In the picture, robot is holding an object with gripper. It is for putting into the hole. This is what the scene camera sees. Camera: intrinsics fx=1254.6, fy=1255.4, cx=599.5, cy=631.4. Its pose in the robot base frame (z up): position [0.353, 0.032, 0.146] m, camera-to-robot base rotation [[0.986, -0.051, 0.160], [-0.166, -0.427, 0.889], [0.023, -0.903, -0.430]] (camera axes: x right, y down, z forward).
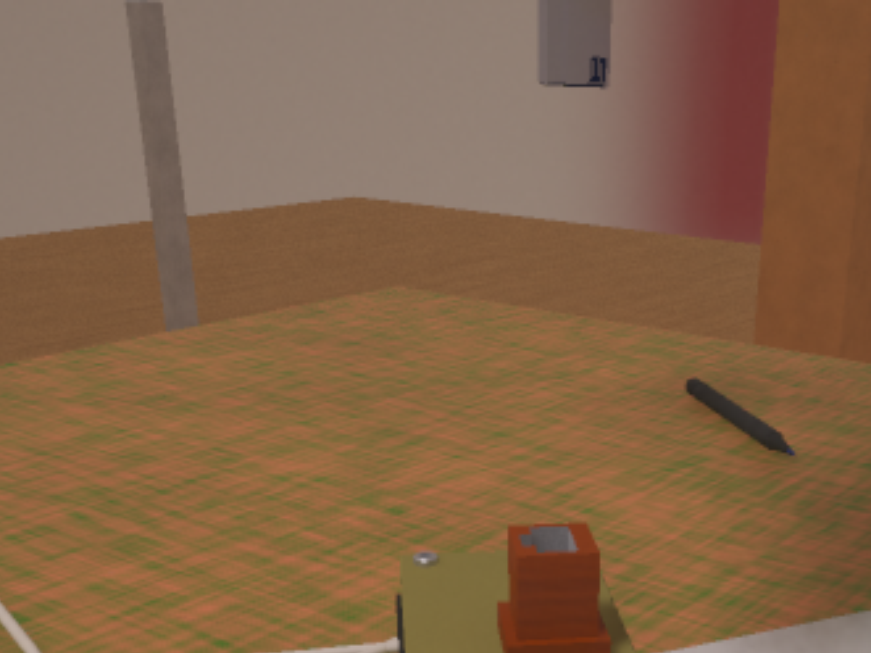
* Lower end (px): (577, 85)
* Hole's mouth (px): (553, 539)
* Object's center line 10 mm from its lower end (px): (578, 12)
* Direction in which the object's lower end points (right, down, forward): [-0.02, 0.90, 0.44]
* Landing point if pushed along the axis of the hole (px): (570, 536)
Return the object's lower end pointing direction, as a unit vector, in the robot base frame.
[0.00, 0.01, -1.00]
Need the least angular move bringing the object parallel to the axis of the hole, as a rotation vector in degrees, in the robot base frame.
[0, 0, 0]
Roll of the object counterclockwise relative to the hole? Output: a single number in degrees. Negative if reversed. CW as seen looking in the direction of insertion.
8
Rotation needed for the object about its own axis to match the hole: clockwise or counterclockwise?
Clockwise
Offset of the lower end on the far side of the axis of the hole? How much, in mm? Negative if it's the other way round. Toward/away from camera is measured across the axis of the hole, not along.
1.1
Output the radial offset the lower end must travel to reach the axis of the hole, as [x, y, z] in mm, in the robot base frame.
[-3.3, -0.7, 0.0]
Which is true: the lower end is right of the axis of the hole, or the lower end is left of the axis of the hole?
Right
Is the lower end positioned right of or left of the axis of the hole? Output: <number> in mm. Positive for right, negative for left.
3.1
